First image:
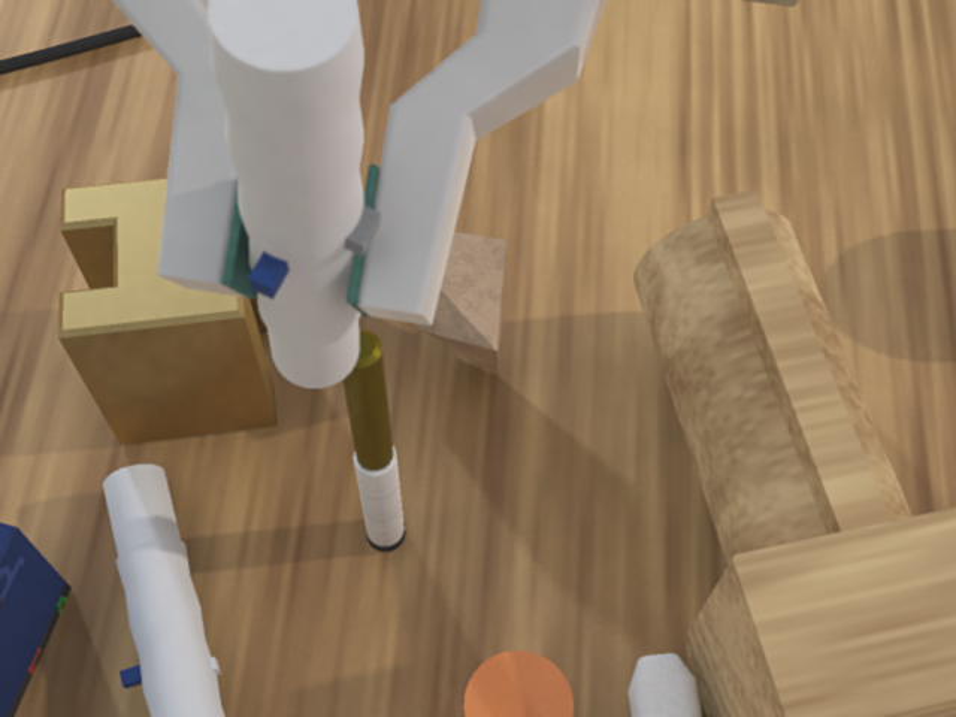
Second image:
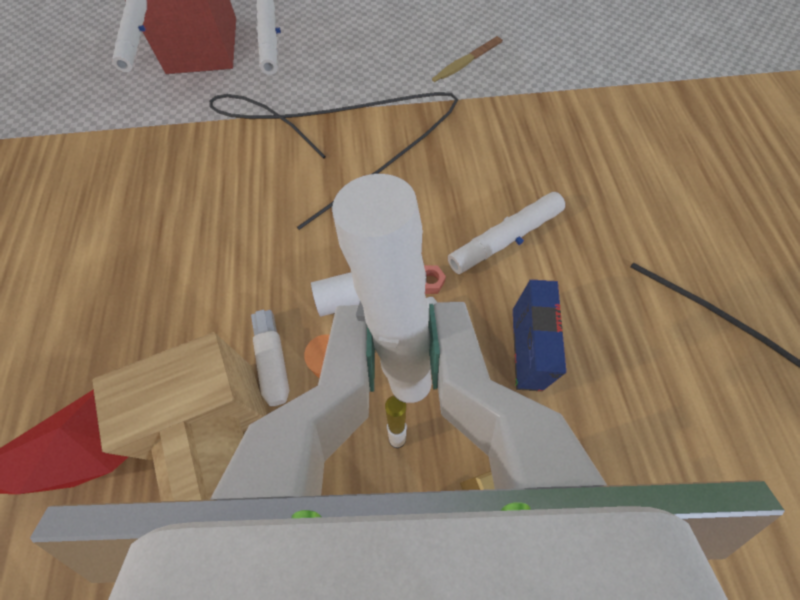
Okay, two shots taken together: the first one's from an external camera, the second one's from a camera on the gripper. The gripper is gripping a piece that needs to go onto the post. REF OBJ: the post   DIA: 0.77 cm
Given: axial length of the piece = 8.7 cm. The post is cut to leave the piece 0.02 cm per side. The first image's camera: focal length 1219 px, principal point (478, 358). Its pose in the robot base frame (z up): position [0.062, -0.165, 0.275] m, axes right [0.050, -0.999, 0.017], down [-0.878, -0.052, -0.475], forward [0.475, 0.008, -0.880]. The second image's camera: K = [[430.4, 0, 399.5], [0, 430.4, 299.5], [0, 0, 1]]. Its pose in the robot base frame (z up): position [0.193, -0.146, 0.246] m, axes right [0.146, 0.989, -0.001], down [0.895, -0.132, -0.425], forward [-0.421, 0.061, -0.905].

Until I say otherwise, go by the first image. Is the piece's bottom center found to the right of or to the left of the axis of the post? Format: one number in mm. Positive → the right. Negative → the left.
-7

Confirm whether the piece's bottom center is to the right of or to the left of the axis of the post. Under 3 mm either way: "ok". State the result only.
Left

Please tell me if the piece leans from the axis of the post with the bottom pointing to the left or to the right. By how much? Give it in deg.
3 deg left

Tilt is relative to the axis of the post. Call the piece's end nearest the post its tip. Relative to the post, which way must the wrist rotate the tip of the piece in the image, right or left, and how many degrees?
Right, 3 degrees

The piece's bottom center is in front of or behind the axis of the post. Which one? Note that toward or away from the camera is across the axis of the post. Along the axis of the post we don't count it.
In front

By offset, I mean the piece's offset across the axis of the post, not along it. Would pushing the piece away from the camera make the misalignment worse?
No

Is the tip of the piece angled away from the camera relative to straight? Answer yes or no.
yes
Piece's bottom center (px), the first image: (315, 348)
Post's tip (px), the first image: (359, 345)
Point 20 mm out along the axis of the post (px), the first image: (350, 282)
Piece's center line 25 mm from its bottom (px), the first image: (309, 283)
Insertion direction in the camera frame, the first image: [-0.02, 0.47, 0.88]
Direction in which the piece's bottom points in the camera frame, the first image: [-0.09, 0.37, 0.93]
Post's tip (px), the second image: (395, 405)
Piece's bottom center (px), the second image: (410, 382)
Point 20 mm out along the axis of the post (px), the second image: (394, 392)
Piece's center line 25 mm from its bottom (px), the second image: (404, 353)
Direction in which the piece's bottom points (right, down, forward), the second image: [0.09, 0.51, 0.85]
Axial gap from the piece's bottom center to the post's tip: 8 mm
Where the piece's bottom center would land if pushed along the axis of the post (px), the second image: (410, 388)
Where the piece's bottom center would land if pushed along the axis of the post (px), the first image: (320, 370)
